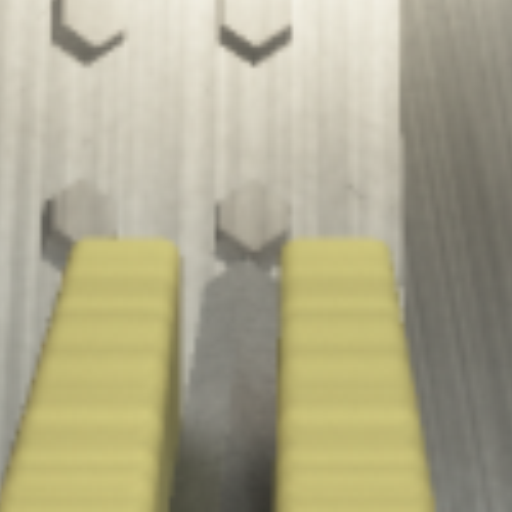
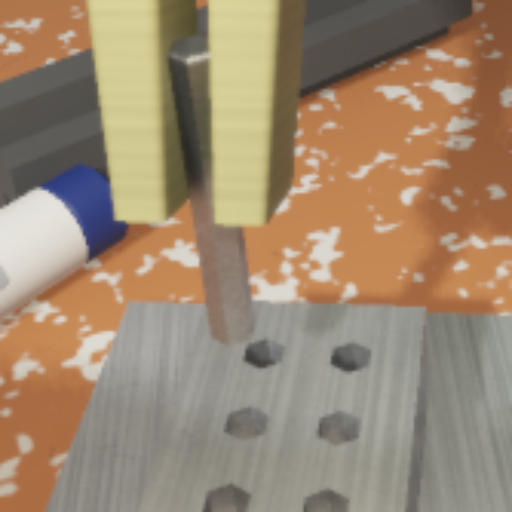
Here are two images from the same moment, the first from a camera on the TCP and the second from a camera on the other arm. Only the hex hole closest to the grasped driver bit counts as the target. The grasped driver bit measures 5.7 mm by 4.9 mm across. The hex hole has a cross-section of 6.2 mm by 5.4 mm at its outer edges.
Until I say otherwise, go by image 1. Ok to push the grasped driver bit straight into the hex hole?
Yes. It's lined up and straight, so push it straight in.
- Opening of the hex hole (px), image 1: (252, 230)
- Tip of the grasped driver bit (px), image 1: (244, 311)
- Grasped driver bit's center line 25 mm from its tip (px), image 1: (226, 498)
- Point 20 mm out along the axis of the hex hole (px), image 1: (242, 336)
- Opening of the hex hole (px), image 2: (246, 423)
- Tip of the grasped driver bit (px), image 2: (233, 332)
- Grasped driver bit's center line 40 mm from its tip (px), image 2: (193, 46)
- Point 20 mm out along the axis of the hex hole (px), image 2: (230, 307)
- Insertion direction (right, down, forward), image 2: [0.03, 0.82, 0.57]
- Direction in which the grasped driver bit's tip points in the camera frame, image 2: [0.03, 0.82, 0.57]
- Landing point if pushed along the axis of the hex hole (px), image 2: (246, 423)
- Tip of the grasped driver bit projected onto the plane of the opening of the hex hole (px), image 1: (252, 230)
